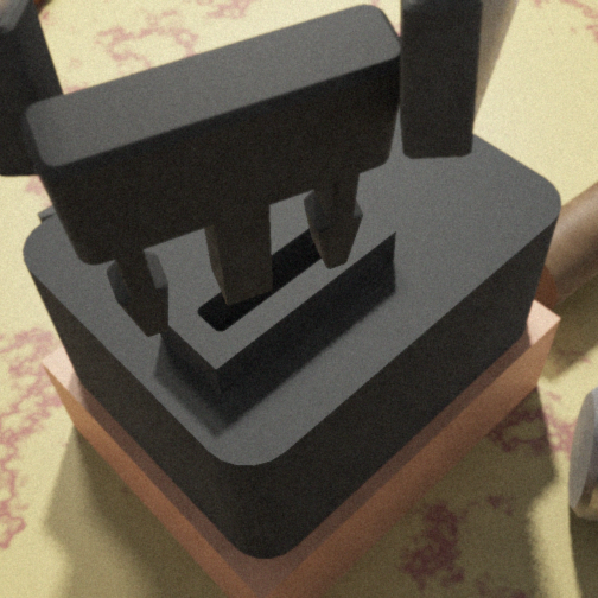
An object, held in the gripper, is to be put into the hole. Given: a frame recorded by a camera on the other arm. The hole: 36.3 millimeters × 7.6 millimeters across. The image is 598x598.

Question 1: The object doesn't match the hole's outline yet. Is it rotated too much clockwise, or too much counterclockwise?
It's rotated too much clockwise.
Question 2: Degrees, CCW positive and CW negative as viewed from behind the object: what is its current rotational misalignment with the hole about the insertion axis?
-20°
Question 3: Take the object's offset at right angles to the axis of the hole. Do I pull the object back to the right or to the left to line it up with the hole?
right
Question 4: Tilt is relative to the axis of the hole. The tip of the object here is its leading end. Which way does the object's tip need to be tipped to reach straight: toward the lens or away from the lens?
Toward the lens, by 13°.
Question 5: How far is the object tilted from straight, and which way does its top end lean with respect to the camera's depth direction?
13 degrees, top end toward the camera
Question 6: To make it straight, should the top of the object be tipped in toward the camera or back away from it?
It should be tipped 13 degrees back away from the camera.
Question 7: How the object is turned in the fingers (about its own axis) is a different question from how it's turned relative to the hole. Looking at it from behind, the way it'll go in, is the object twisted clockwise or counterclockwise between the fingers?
counterclockwise
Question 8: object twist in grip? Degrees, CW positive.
-23°
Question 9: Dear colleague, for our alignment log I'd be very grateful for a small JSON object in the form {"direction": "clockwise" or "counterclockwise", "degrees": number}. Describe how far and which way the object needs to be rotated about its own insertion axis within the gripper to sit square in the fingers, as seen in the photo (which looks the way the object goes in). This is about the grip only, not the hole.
{"direction": "clockwise", "degrees": 23}
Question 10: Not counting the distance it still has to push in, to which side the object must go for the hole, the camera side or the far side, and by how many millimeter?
To the far side, 26.1 mm.
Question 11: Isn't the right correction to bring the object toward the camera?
No
